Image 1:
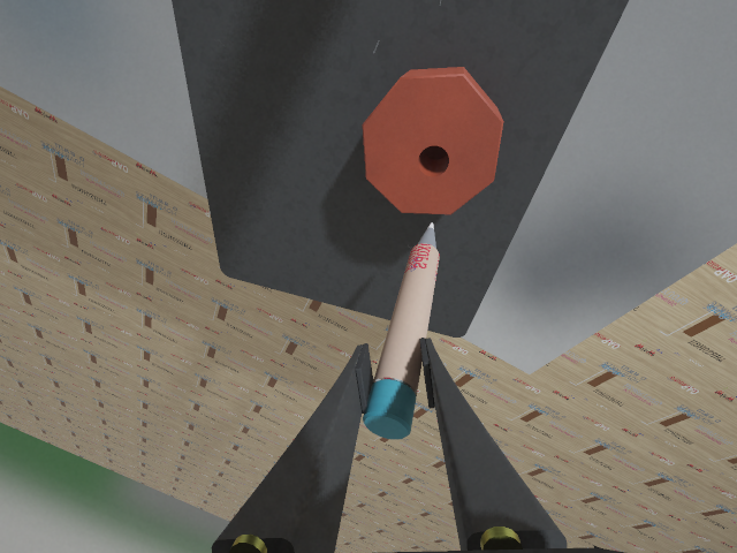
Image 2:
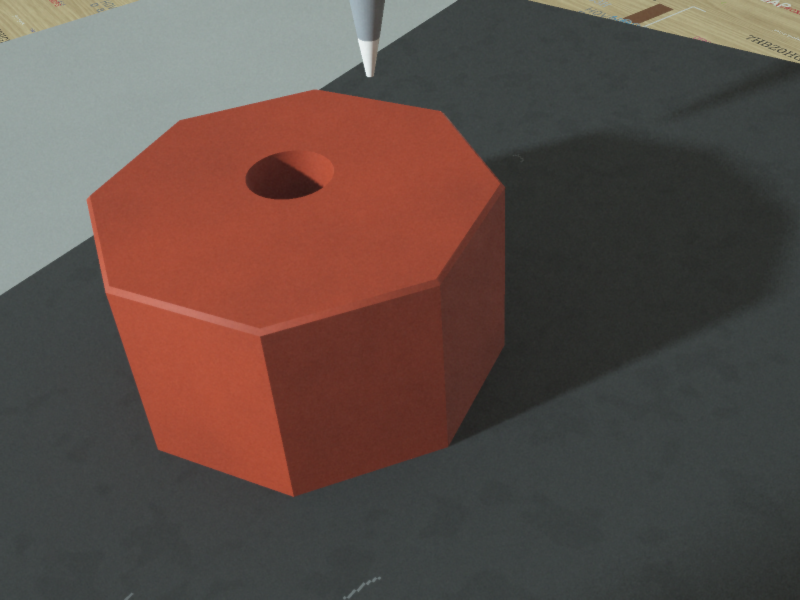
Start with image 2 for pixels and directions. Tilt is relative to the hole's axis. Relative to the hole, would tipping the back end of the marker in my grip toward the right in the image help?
No

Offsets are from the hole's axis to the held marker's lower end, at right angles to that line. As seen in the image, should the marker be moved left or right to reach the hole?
Left

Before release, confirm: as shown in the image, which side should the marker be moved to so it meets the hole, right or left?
Left

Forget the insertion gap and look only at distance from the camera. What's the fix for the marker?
Move it toward the camera.
